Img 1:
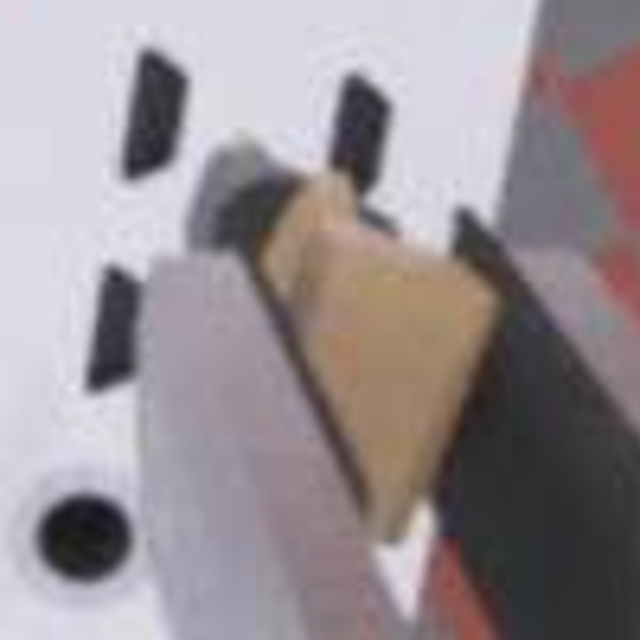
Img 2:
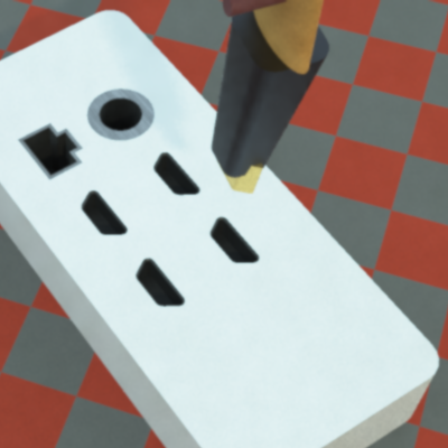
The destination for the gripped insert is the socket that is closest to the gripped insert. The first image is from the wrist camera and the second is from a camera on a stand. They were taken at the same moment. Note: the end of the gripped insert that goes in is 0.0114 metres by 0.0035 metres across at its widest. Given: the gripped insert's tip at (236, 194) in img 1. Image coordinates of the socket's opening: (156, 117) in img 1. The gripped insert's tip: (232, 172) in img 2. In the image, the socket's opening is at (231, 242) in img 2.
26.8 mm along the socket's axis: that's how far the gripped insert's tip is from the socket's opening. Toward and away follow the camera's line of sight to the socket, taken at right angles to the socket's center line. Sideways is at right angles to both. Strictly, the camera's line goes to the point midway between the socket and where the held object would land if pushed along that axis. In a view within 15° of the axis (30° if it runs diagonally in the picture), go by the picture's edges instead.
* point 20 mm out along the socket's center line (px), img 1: (183, 175)
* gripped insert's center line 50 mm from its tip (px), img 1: (320, 320)
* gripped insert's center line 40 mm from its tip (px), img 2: (283, 24)
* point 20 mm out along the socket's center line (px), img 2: (241, 184)
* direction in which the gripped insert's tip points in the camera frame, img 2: [-0.07, 0.44, 0.89]
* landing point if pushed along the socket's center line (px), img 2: (220, 252)
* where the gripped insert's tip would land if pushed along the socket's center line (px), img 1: (194, 115)

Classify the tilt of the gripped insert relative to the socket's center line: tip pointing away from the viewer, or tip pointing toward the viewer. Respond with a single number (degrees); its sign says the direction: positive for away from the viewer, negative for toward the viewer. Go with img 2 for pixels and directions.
2

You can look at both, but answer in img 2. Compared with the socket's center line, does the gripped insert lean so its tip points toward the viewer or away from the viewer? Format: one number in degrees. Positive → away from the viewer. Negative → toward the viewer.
2

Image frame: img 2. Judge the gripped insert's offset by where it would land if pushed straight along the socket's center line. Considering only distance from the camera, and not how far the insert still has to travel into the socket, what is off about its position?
It is too close to the camera

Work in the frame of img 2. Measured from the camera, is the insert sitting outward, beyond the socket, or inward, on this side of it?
Inward

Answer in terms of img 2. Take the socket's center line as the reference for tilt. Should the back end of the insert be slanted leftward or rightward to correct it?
It should be slanted leftward.

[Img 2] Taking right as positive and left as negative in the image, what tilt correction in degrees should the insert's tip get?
6°

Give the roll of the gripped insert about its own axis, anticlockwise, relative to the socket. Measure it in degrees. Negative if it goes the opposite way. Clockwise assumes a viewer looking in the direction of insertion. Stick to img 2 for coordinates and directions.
-11

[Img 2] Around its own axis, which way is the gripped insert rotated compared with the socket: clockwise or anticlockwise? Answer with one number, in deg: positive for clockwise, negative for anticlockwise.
11

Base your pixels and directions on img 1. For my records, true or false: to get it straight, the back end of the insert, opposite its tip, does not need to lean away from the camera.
False
